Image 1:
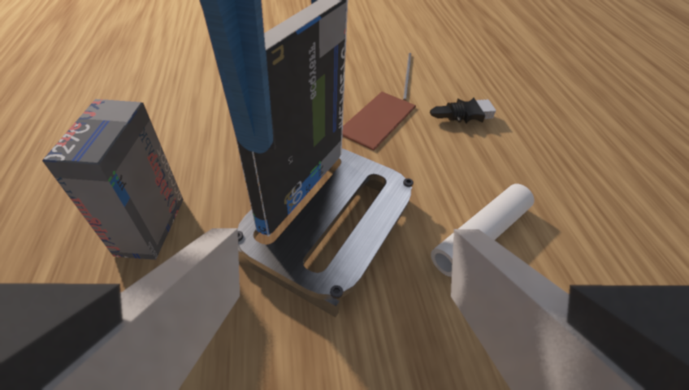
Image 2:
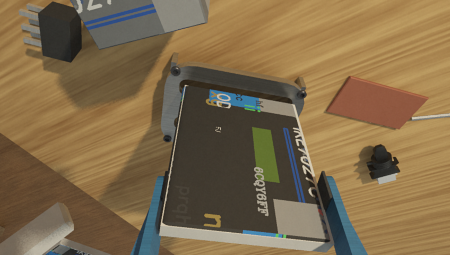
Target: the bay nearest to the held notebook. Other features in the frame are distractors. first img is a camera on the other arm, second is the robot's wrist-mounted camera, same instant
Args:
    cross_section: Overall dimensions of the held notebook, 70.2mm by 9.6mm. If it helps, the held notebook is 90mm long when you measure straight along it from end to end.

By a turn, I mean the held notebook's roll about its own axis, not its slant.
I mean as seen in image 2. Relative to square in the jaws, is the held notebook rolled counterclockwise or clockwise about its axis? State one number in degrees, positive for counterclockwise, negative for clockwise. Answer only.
-12
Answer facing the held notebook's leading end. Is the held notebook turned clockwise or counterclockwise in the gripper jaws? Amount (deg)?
counterclockwise, 12 degrees
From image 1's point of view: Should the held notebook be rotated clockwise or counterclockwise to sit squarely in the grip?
counterclockwise
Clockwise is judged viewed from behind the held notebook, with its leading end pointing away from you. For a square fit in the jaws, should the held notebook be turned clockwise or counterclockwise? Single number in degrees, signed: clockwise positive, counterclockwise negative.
-12
